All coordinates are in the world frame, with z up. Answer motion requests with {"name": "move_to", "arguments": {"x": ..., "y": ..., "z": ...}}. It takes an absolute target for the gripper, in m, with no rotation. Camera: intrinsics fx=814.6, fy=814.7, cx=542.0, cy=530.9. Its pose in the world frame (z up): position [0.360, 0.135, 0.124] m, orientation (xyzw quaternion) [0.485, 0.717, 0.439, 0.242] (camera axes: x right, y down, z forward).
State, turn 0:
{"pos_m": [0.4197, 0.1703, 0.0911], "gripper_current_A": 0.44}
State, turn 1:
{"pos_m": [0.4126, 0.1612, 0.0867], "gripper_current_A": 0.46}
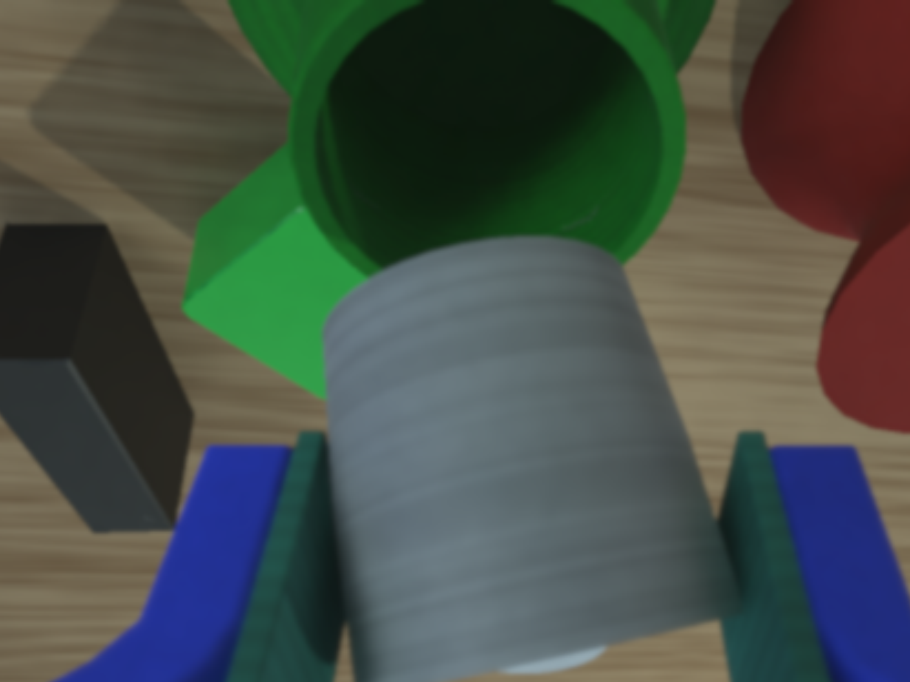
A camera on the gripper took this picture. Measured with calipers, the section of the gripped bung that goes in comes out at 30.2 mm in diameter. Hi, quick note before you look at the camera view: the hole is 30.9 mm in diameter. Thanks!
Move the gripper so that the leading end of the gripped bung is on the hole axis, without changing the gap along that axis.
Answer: {"name": "move_to", "arguments": {"x": 0.4073, "y": 0.1611, "z": 0.0867}}

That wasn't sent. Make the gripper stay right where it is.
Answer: {"name": "move_to", "arguments": {"x": 0.4126, "y": 0.1612, "z": 0.0867}}

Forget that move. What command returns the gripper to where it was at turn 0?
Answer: {"name": "move_to", "arguments": {"x": 0.4197, "y": 0.1703, "z": 0.0911}}
